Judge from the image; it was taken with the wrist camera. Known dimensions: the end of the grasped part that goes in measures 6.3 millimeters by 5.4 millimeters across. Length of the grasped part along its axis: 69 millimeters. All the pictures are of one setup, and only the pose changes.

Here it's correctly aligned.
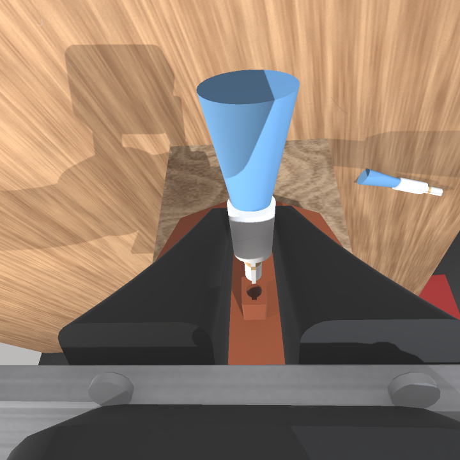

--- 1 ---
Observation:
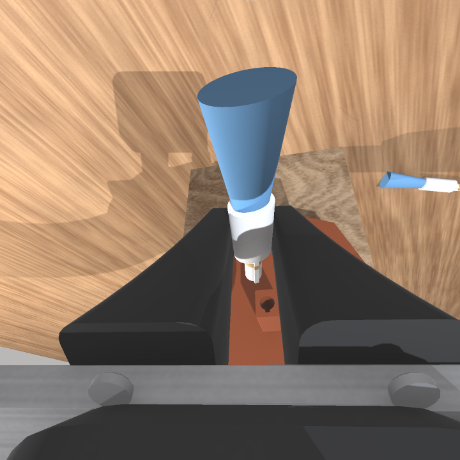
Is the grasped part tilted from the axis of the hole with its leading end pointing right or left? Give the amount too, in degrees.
left, 7 degrees
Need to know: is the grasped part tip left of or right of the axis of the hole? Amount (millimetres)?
left, 1.2 mm
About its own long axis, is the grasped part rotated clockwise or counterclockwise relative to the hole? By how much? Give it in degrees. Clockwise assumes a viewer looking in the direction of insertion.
counterclockwise, 17 degrees
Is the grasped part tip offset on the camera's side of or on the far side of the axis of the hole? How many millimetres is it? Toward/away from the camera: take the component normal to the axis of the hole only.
far side, 1.7 mm
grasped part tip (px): (253, 273)
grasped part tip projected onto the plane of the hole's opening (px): (263, 299)
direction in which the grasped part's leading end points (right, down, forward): [0.08, 0.52, 0.85]
